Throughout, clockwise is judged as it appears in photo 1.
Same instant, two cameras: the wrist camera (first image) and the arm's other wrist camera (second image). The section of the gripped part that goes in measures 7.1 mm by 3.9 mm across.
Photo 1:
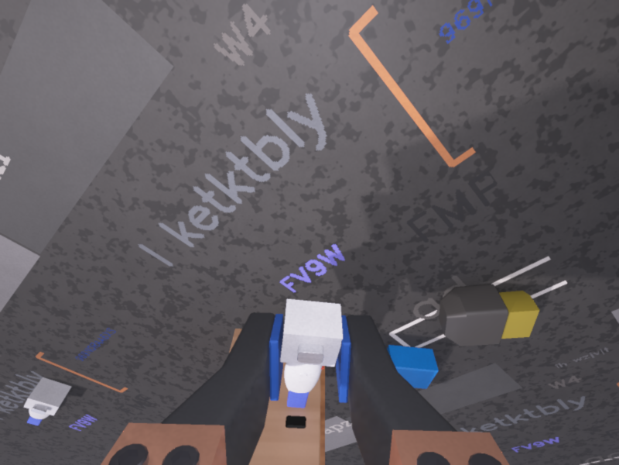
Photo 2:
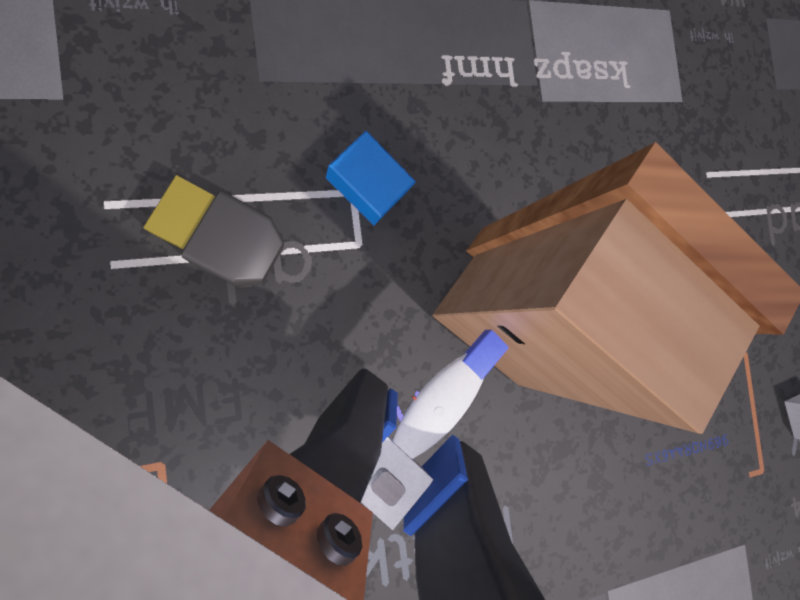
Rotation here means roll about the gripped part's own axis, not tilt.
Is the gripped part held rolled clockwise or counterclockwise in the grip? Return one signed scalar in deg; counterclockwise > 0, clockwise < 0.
0
